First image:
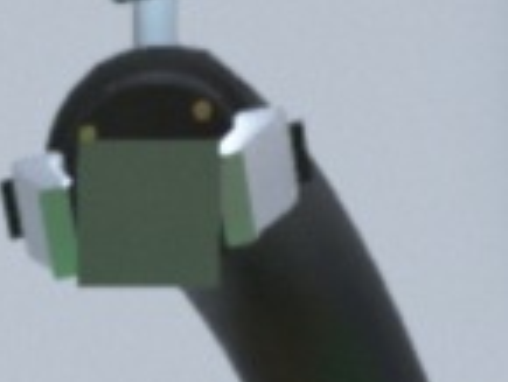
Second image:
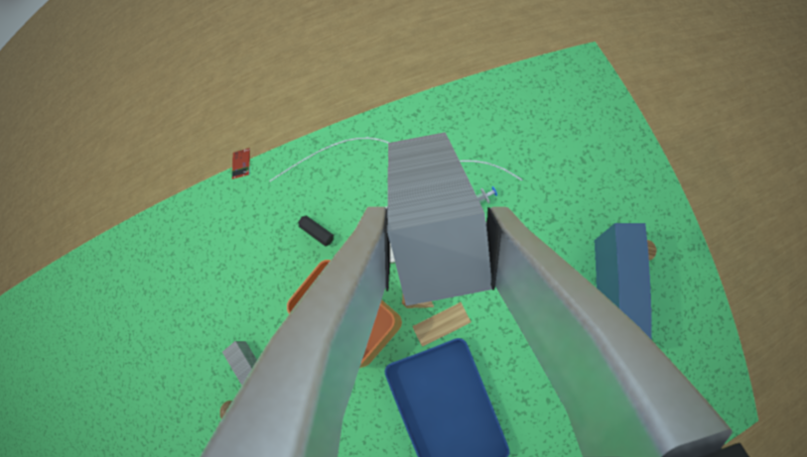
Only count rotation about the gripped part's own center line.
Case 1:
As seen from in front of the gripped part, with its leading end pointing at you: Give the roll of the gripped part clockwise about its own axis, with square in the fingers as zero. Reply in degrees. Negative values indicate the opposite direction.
+11
